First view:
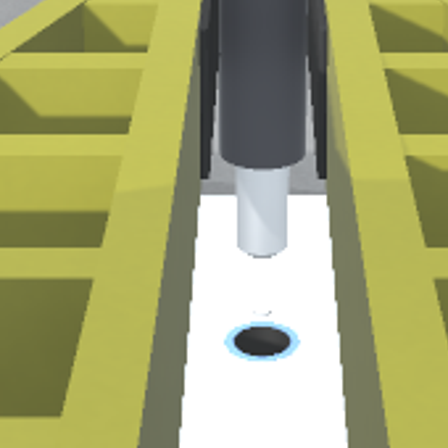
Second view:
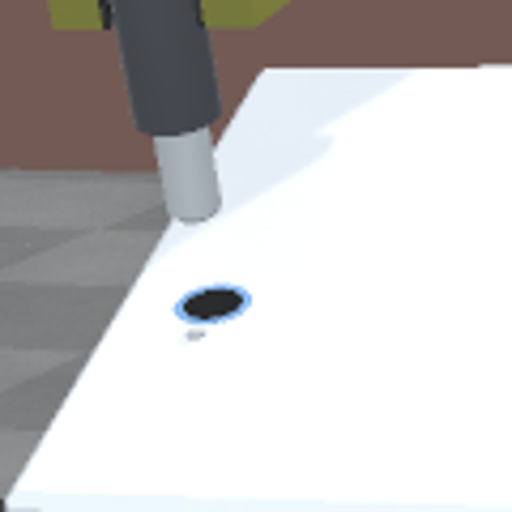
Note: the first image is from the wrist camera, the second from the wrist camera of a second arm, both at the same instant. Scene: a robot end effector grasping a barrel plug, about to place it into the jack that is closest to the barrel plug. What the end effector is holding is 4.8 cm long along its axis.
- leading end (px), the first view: (262,249)
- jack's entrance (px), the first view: (262,341)
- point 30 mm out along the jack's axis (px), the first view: (262,73)
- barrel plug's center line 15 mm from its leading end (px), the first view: (262,114)
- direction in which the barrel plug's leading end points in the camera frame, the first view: [-0.01, 0.97, 0.24]
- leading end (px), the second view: (196,214)
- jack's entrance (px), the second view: (212,304)
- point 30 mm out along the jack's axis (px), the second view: (165,35)
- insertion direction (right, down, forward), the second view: [0.15, 0.85, 0.50]
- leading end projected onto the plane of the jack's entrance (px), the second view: (212,305)
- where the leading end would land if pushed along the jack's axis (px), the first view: (262,340)
